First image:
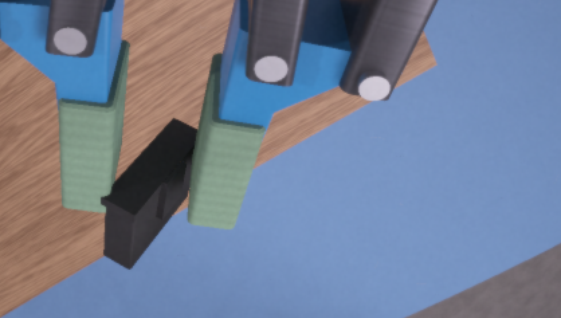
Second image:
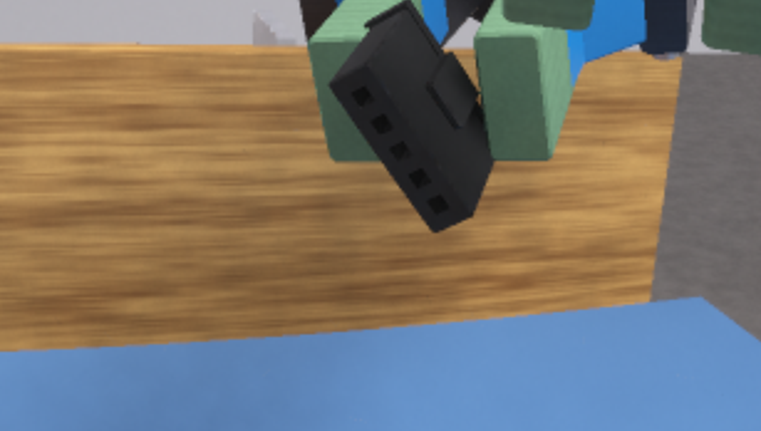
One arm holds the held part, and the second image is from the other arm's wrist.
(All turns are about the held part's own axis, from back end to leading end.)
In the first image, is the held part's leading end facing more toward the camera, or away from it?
away

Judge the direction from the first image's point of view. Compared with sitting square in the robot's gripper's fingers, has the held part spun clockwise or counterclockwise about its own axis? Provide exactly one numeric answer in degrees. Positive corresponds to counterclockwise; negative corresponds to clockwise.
-26

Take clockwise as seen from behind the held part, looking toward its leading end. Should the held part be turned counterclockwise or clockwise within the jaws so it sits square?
counterclockwise

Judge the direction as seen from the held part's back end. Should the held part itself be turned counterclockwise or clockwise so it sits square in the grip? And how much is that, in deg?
counterclockwise, 26°
